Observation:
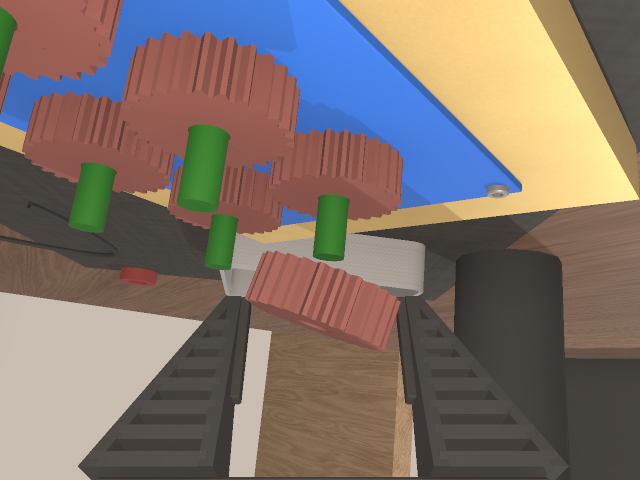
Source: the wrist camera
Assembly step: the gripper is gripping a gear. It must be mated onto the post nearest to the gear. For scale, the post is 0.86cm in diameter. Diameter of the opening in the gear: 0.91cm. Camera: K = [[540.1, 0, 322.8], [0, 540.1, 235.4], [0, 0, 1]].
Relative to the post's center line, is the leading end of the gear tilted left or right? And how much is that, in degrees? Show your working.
Leading end at (330, 280)
10 mm back along its center line: (317, 317)
If it were straight, that would be at (327, 319)
The difference has a component of 10.0 px left
At about 4.0 px/mm, that's 10.0 / 4.0 = 2.5 mm
Its rear end leans asin(2.5 / 10) = 14° that way, so its leading end points right
So: Right, 14 degrees

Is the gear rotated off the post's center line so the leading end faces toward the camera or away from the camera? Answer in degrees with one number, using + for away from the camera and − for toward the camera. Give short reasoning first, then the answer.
If it were straight, the gear would be seen about 79° from end-on
It's seen about 81° from end-on
Its rear end leans 81 - 79 = 2° away from the camera, so its leading end points toward the camera
So: -2

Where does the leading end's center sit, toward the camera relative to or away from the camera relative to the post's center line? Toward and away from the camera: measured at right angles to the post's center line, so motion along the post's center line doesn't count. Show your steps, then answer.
Leading end at (330, 280), post at (328, 257)
Gap along the axis ≈ 7.5 mm
Pushed straight on, it lands at (333, 251)
Its miss has a component of 6.5 px toward the camera
Scale that way ≈ 0.89 px/mm
Offset = 6.5 / 0.89 = 7.3 mm
So: Toward
